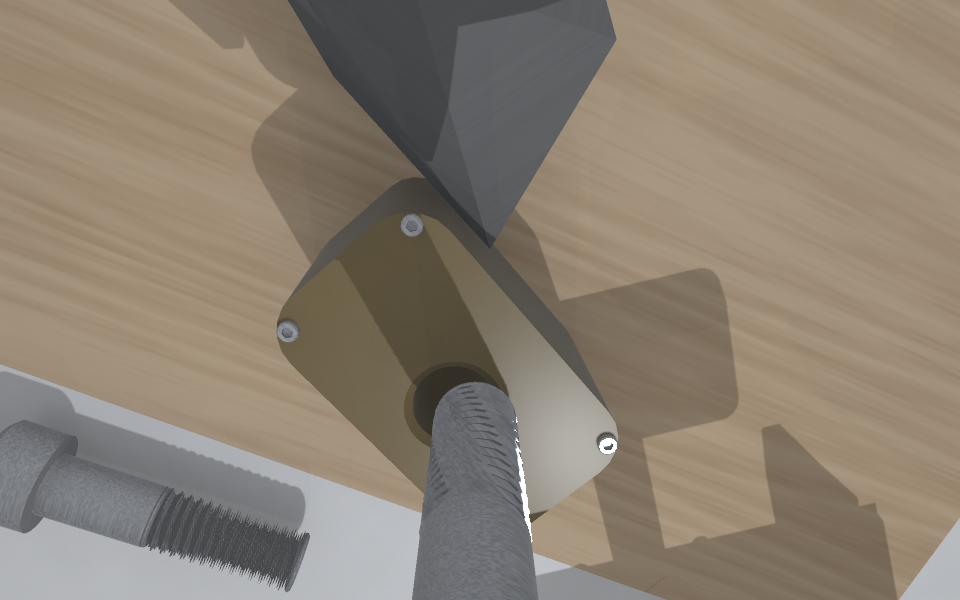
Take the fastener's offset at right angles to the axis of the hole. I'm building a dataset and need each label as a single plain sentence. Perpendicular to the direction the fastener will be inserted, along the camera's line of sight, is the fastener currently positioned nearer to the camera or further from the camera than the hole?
It is positioned further from the camera.

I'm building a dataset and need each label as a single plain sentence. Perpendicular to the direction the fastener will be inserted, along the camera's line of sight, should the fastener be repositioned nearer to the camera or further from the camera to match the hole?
It should be repositioned nearer to the camera.

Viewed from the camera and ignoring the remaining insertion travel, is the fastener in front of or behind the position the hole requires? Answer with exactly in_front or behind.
behind

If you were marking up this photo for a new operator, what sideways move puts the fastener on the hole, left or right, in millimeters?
Left, 5 mm

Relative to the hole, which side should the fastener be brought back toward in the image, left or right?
Left

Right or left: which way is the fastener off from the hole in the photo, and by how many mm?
Right, 5 mm

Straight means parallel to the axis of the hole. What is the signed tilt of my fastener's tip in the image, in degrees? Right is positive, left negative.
3°

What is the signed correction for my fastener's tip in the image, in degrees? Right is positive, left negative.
-3°
